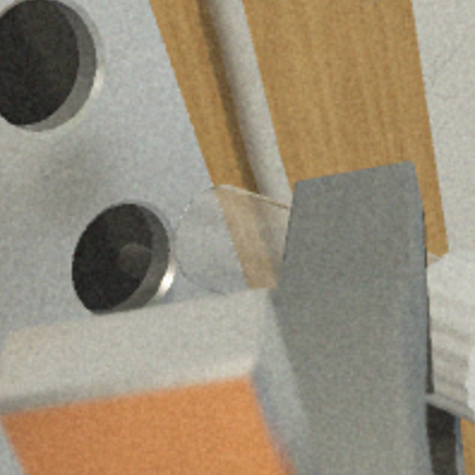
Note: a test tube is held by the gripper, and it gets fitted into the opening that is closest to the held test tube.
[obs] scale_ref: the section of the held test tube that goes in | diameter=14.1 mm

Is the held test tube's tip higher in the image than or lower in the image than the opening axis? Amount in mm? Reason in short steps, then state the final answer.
Tip at (212, 235), opening at (125, 263)
Gap along the axis ≈ 15.6 mm
Pushed straight in, it lands at (140, 208)
Its miss has a component of 56.4 px toward the top of the picture
Scale that way ≈ 7.15 px/mm
Offset = 56.4 / 7.15 = 7.9 mm
So: Higher, 7.9 mm
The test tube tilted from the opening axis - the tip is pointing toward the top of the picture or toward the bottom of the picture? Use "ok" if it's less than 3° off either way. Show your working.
Tip at (212, 235)
30 mm back along its center line: (377, 298)
If it were straight, that would be at (376, 297)
The difference has a component of 1.6 px toward the bottom of the picture
At about 8.5 px/mm, that's 1.6 / 8.5 = 0.2 mm
Its back end leans asin(0.2 / 30) = 0° that way
So: ok
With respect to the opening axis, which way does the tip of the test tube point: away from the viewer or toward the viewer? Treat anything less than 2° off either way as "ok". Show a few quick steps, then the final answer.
If it were straight, the test tube would be seen about 43° from end-on
It's seen about 43° from end-on
Its back end leans 43 - 43 = 0°
So: ok
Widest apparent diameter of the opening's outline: 119 px
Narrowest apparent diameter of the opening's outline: 93 px
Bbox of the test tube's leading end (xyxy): [174, 188, 249, 281]
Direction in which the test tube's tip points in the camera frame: [-0.73, -0.30, 0.61]
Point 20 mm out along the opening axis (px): (217, 302)
